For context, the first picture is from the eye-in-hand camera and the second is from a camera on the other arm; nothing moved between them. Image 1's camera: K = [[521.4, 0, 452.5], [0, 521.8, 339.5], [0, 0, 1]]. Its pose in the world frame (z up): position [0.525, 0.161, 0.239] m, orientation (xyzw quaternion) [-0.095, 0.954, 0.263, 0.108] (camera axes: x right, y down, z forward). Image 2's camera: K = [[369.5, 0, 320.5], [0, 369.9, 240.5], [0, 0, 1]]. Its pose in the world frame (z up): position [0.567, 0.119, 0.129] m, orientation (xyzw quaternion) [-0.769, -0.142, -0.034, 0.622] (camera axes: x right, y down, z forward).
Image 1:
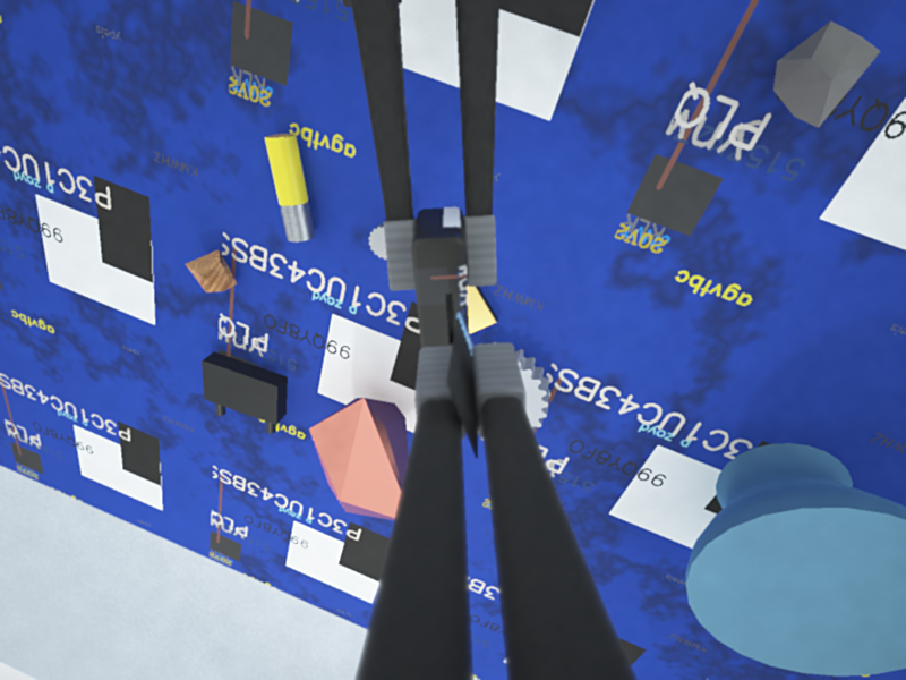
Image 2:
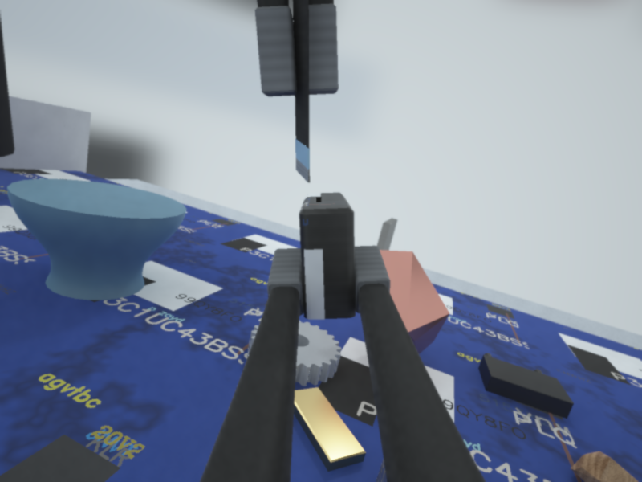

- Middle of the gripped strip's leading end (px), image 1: [468, 334]
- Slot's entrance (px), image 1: [450, 319]
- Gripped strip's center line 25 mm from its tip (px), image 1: [466, 365]
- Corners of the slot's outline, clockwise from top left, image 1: [446, 294], [451, 294], [454, 344], [449, 344]
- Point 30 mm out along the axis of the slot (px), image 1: [451, 381]
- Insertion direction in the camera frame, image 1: [-0.01, -0.50, 0.87]
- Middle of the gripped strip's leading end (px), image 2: [302, 176]
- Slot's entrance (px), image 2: [318, 199]
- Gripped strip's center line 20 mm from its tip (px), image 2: [301, 107]
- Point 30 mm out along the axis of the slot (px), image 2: [314, 96]
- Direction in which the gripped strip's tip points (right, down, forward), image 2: [-0.01, 0.90, 0.44]
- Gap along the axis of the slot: 7 mm
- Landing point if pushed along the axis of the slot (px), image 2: [303, 199]
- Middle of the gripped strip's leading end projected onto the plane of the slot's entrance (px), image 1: [467, 321]

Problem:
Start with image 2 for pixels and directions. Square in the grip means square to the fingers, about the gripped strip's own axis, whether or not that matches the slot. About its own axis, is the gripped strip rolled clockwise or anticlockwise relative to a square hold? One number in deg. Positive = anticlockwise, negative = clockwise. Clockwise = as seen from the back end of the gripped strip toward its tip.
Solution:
+17

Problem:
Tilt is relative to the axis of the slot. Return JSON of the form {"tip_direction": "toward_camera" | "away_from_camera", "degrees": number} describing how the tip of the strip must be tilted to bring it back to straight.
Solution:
{"tip_direction": "toward_camera", "degrees": 13}

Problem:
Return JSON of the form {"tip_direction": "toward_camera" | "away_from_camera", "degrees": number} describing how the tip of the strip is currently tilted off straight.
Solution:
{"tip_direction": "away_from_camera", "degrees": 13}

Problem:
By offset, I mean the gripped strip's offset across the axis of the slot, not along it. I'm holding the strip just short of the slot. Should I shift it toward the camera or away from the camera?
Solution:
I should shift it toward the camera.

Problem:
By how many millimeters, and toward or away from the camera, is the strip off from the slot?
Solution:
1 mm away from the camera.

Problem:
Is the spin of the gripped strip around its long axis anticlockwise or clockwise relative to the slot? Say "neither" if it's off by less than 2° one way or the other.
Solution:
Anticlockwise
